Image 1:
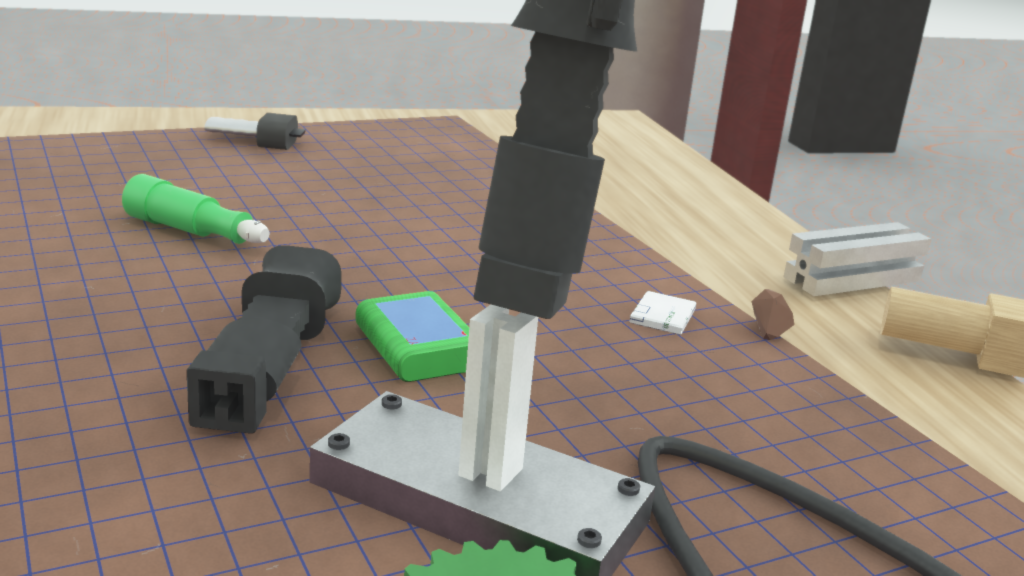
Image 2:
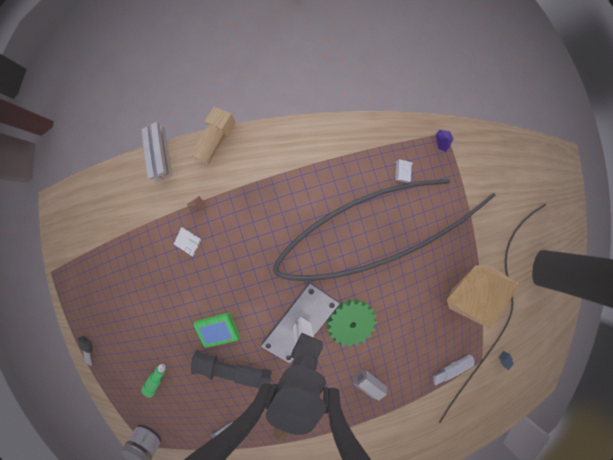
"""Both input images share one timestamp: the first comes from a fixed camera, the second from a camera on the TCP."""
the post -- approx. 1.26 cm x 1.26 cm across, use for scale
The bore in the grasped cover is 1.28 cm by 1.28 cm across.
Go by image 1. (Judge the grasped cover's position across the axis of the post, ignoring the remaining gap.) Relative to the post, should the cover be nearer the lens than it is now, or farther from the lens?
Farther
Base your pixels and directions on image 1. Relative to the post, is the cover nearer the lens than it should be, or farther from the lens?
Nearer
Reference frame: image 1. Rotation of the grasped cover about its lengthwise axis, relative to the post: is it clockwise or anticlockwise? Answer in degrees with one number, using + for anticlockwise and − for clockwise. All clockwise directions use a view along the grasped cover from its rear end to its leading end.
11.7
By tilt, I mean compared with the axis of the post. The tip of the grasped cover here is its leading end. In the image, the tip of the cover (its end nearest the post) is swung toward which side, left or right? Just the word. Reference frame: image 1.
left
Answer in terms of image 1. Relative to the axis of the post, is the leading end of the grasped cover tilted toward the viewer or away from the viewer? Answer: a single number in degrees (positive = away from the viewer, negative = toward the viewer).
-9.6
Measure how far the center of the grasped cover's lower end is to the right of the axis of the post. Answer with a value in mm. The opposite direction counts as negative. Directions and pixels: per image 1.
3.6
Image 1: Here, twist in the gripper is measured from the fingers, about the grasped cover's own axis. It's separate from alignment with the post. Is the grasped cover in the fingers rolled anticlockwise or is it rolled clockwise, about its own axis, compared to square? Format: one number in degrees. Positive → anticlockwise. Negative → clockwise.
-23.4
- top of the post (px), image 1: (504, 317)
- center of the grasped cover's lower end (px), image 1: (520, 301)
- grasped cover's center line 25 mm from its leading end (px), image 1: (540, 202)
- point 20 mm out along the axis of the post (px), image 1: (511, 242)
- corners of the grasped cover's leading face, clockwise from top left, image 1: (471, 299), (493, 283), (567, 302), (550, 320)
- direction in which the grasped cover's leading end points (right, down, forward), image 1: [-0.20, 0.95, 0.24]
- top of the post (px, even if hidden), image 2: (305, 347)
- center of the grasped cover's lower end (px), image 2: (307, 346)
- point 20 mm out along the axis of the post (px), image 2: (307, 360)
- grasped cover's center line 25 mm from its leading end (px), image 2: (305, 359)
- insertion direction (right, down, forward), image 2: [-0.07, -0.04, 1.00]
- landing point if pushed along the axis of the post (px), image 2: (307, 343)
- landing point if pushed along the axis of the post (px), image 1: (518, 320)
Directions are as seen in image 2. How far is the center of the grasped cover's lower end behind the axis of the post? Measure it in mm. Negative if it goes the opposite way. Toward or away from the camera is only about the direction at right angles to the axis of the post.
-3.1
